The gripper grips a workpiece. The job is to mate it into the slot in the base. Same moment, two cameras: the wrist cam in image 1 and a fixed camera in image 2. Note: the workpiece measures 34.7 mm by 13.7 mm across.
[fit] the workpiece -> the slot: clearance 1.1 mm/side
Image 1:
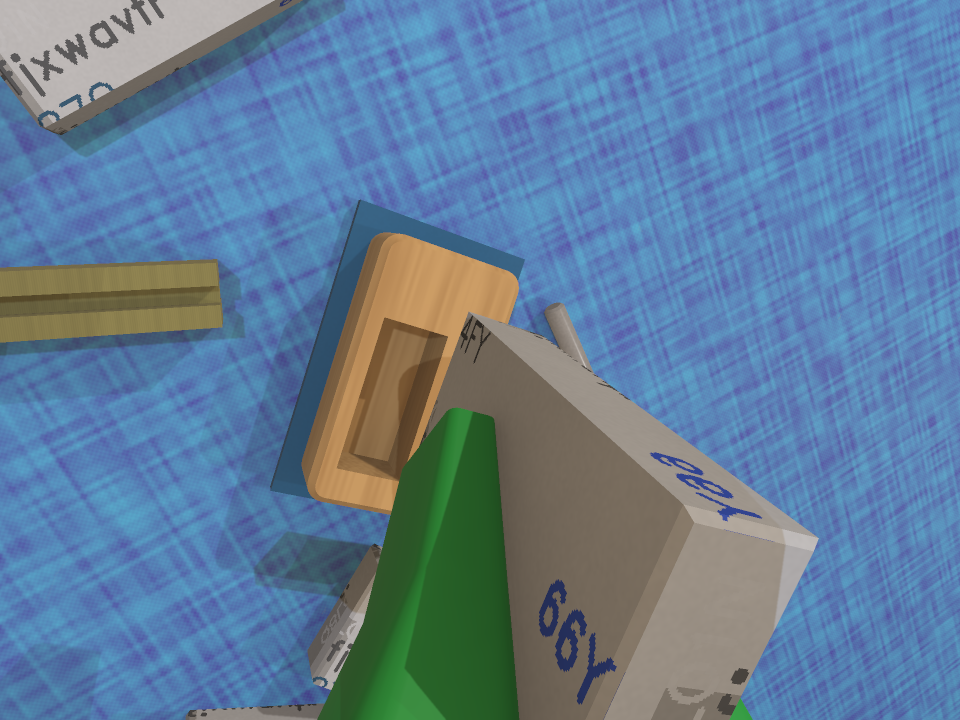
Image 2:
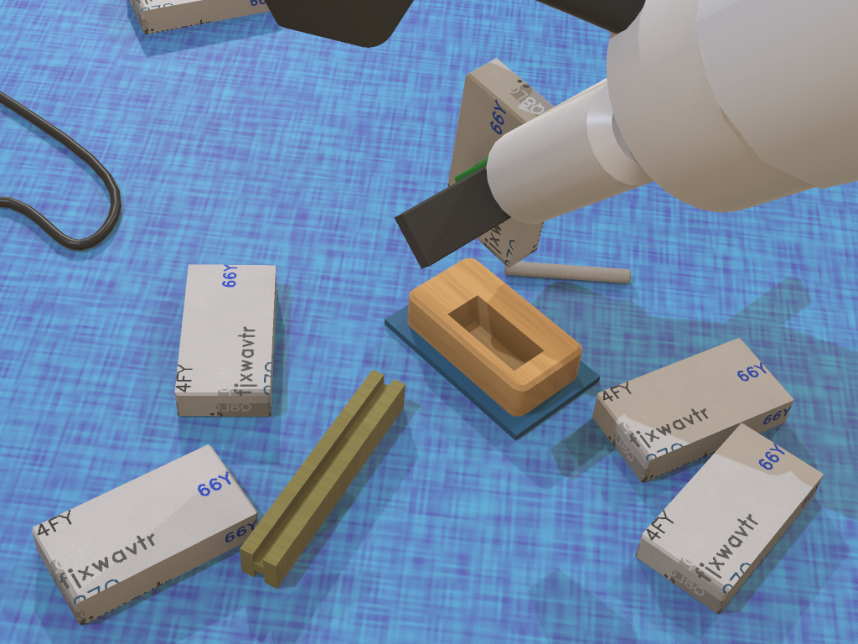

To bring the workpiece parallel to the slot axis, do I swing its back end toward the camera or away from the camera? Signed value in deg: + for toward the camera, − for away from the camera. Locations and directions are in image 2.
-5.8

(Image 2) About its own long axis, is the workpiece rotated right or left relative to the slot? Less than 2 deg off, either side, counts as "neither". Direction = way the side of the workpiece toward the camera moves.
neither

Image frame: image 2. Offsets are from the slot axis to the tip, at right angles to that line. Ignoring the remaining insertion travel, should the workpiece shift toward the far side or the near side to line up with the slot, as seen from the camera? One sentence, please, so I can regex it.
It should shift toward the near side.

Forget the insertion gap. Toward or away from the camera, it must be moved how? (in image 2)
Toward the camera
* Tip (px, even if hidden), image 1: (469, 416)
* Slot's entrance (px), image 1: (392, 401)
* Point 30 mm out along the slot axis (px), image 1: (425, 440)
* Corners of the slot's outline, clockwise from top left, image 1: (384, 317), (448, 336), (400, 481), (336, 468)
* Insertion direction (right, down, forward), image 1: [-0.33, -0.19, 0.92]
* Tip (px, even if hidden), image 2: (489, 230)
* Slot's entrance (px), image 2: (495, 332)
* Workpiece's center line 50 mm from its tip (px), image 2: (509, 133)
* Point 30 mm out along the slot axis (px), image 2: (503, 277)
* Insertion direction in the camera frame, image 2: [-0.06, 0.67, 0.74]
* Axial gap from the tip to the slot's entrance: 46 mm
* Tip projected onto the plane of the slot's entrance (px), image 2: (478, 317)
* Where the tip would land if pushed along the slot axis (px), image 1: (406, 363)
